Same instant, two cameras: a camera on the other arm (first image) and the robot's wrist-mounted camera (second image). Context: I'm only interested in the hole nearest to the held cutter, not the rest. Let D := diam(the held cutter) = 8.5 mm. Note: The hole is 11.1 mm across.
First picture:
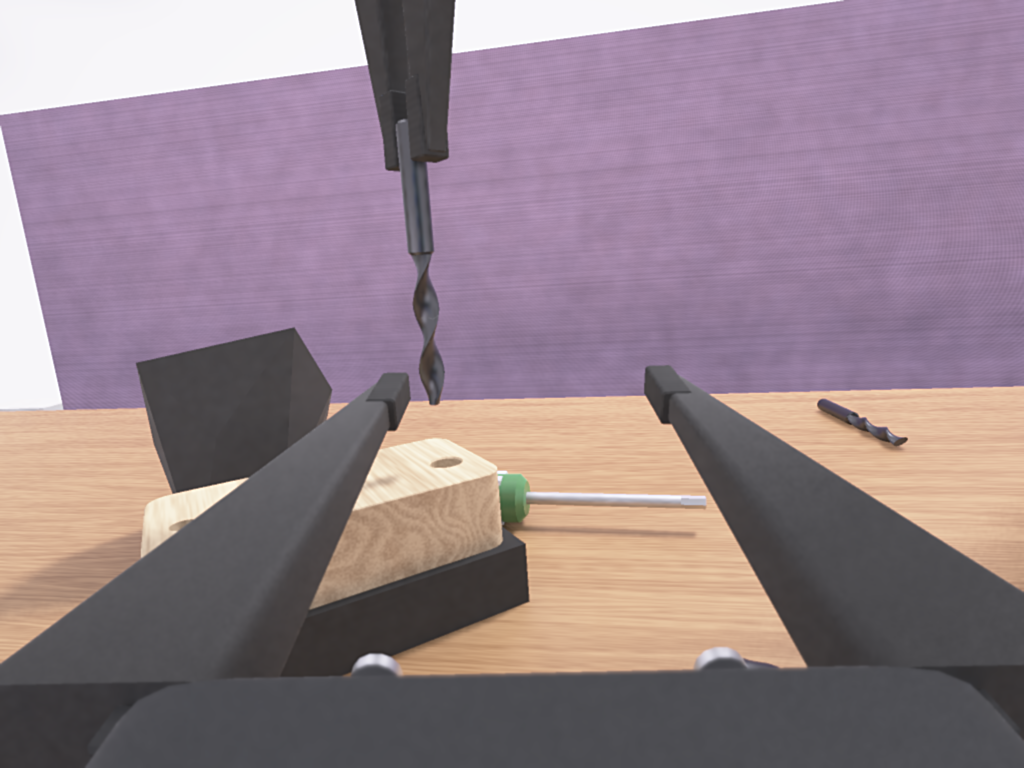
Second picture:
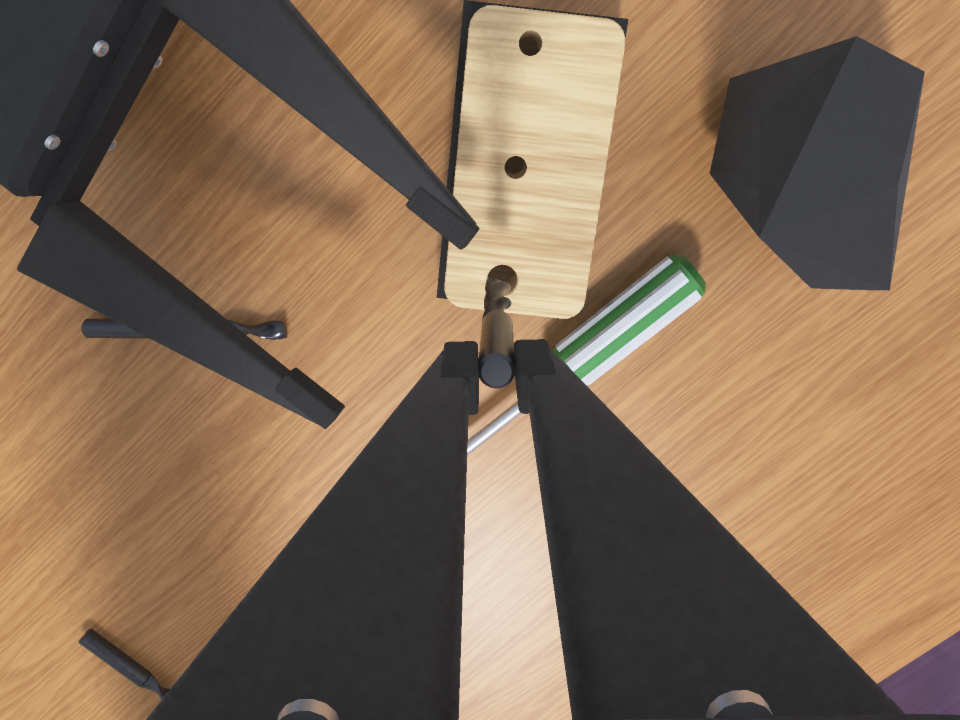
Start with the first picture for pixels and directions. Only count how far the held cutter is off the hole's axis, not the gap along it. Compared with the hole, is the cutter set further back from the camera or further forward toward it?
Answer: Further forward
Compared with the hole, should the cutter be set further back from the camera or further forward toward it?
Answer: Further back
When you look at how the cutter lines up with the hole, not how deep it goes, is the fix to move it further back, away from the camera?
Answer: Yes
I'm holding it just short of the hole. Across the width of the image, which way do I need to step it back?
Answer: To the right.
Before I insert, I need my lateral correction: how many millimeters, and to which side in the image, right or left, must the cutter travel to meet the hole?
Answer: 1.8 mm, right
